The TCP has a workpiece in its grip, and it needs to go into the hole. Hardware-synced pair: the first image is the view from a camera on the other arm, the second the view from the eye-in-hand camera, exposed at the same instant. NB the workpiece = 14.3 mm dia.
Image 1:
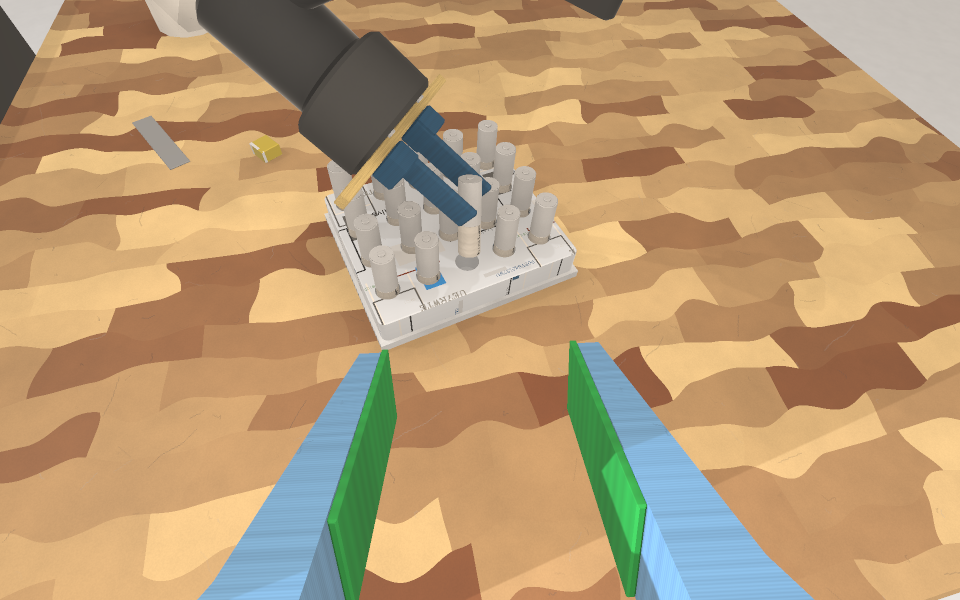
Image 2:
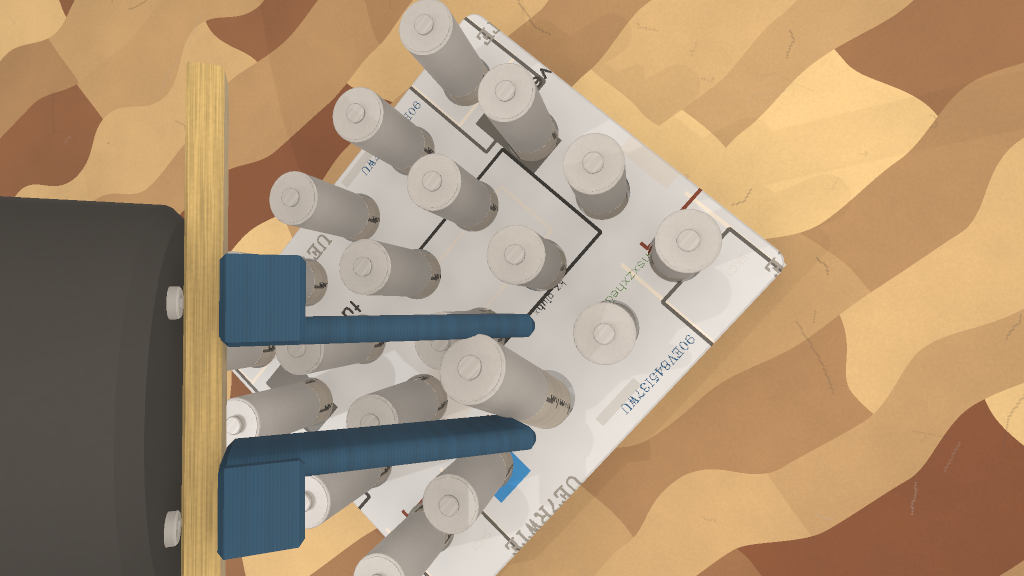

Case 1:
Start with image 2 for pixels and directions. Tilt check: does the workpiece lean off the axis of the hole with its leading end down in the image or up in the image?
Down
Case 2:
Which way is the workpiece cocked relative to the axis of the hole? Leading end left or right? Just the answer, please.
Right
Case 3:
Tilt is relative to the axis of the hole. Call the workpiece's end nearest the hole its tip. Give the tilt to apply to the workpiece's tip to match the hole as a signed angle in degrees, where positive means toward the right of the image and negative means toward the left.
-8°
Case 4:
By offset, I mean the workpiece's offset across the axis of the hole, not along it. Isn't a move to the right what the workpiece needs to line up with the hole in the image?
No
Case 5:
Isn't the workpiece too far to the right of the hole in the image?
Yes
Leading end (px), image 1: (469, 252)
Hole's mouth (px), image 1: (467, 261)
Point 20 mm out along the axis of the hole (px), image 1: (468, 241)
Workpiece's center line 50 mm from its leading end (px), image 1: (470, 178)
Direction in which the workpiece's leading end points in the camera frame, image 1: [-0.02, 0.81, 0.58]
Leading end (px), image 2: (546, 402)
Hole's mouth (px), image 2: (548, 396)
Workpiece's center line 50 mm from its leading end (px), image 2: (471, 368)
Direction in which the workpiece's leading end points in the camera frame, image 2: [0.35, 0.32, 0.88]
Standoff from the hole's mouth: 10 mm
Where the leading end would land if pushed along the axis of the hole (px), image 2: (551, 396)
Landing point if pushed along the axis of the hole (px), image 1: (468, 261)
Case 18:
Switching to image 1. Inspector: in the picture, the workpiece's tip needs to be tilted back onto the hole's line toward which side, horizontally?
Left
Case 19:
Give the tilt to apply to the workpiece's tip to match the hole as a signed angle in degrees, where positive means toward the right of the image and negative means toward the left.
-2°
